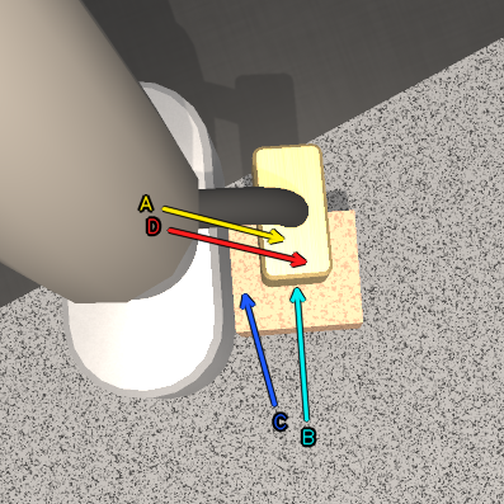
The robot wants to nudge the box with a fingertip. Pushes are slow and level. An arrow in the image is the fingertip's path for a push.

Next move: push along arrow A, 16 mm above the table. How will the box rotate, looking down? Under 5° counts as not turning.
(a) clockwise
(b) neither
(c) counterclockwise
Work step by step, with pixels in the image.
The push goes from [164, 208] to [281, 238].
In the image, it goes mostly right.
The center of mass is at [296, 275].
The push's line passes above the center of mass.
Pushing right, above the center of mass, turns it clockwise.
Answer: a
